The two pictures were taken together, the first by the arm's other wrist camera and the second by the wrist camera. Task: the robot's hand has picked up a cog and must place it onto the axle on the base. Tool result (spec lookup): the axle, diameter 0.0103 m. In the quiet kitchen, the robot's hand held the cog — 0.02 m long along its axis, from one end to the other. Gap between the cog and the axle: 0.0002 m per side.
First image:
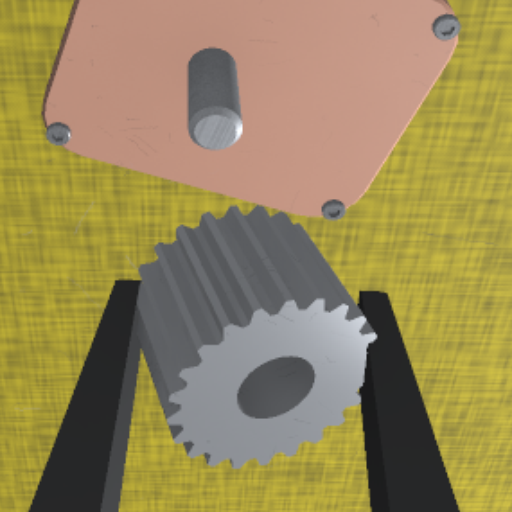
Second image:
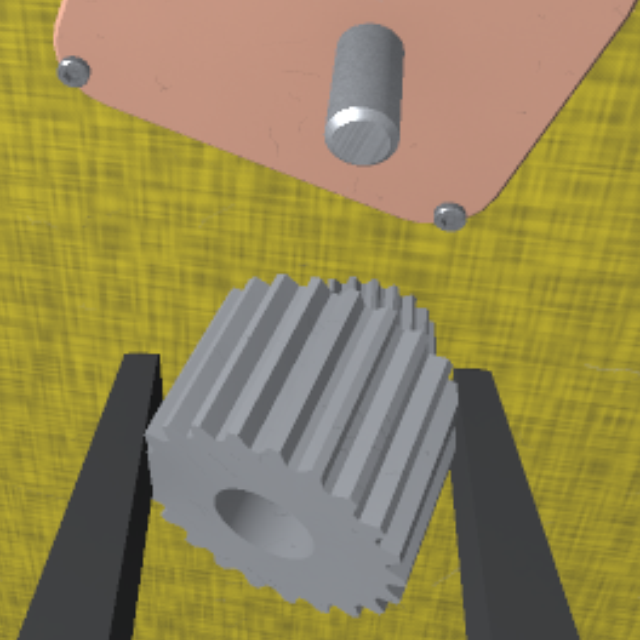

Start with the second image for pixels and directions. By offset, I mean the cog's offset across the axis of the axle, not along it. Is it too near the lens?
No

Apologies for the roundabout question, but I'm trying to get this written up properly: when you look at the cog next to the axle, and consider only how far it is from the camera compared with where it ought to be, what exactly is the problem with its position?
It's too far from the camera

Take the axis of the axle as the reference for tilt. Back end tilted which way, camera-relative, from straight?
Away from the camera.

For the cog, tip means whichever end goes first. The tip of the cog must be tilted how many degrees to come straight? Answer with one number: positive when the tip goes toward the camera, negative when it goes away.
-5.4°

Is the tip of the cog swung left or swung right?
It's swung right.

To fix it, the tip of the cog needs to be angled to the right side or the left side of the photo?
It needs to be angled to the left side.

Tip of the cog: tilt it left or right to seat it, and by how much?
Left by 17.0°
